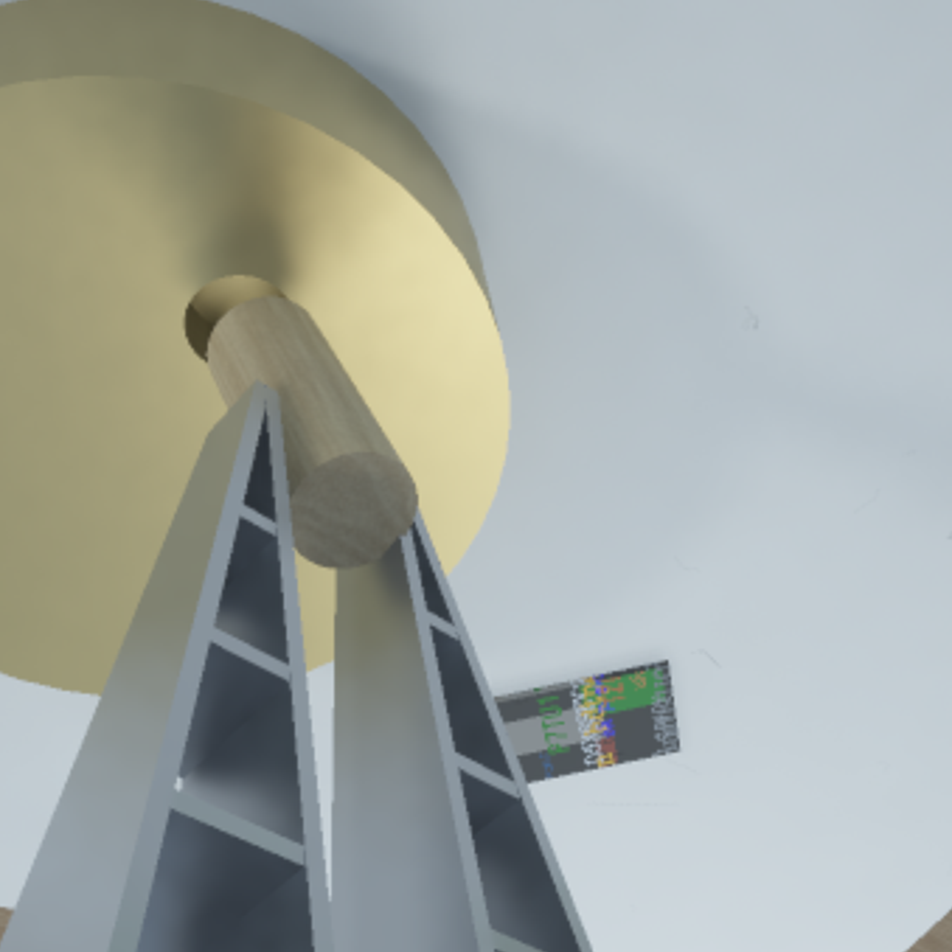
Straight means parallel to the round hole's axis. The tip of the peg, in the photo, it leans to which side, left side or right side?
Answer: left

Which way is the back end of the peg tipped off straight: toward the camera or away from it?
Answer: The back end is tipped toward the camera.

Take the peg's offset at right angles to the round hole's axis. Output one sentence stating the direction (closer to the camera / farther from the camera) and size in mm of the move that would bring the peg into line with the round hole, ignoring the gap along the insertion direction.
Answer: Move it 3.4 mm farther from the camera.

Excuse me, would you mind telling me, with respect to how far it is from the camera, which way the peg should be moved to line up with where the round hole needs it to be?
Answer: Farther from the camera

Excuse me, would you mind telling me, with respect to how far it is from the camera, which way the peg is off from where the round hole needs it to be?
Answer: Too near the camera

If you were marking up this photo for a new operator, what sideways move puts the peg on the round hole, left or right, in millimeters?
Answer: Left, 3.2 mm
